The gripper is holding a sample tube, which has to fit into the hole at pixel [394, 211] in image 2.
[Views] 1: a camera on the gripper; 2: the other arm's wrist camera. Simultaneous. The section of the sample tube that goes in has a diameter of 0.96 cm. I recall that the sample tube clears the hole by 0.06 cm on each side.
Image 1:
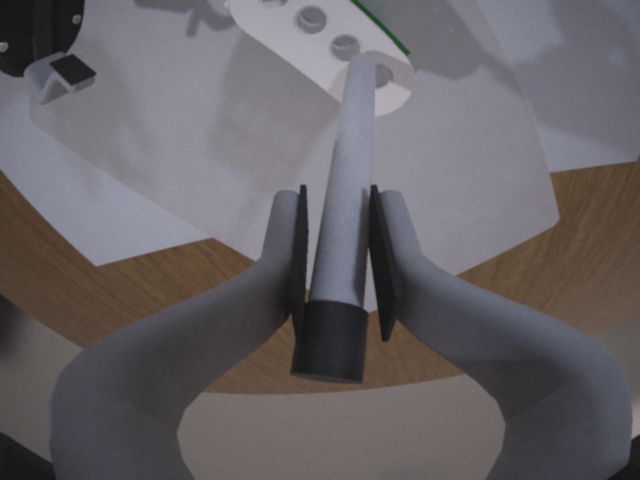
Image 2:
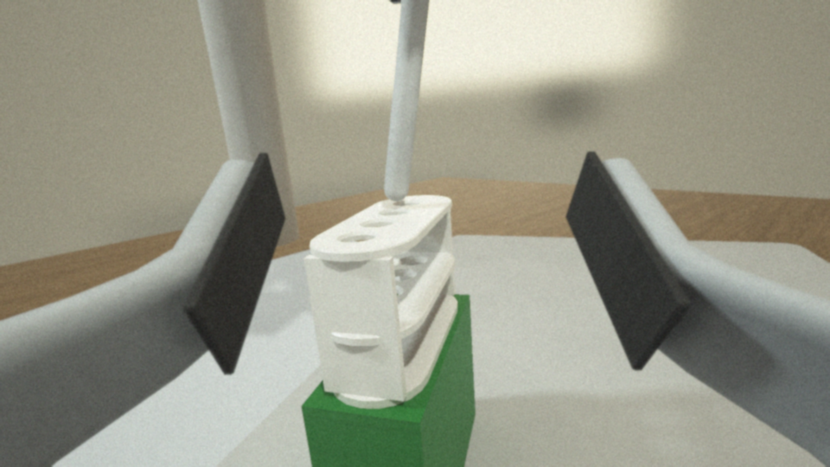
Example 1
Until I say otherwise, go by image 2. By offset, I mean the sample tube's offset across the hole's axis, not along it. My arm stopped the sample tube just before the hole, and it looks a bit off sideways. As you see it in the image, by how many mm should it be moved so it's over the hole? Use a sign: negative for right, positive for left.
+1 mm
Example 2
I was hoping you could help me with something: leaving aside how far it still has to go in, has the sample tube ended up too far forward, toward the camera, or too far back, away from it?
back
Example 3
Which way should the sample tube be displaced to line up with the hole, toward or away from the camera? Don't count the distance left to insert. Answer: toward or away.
toward
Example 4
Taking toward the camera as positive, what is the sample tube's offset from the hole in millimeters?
-7 mm
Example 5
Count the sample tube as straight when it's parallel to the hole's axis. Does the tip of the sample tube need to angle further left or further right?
Further right
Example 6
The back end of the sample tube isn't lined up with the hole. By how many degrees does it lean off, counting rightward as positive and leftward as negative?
+11°
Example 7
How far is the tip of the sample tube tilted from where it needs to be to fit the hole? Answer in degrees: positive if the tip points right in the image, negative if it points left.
-11°
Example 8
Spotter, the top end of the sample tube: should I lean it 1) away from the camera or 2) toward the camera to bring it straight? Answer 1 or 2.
1
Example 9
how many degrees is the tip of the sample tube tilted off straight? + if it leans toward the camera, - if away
-4°
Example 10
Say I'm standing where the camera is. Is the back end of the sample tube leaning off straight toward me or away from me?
Toward
